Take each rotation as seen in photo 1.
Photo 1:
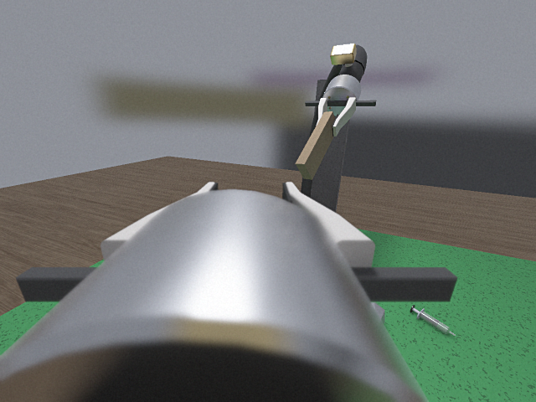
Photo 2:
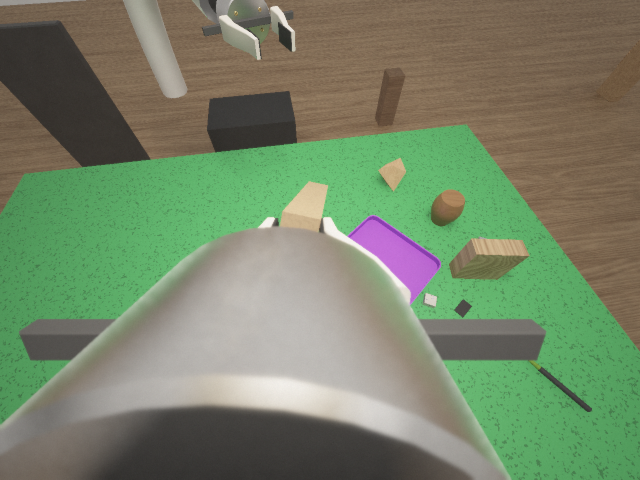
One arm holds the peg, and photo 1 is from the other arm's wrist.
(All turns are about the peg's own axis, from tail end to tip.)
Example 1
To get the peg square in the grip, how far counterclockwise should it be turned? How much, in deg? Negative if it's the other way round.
-11
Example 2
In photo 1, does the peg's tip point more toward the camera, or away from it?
Toward
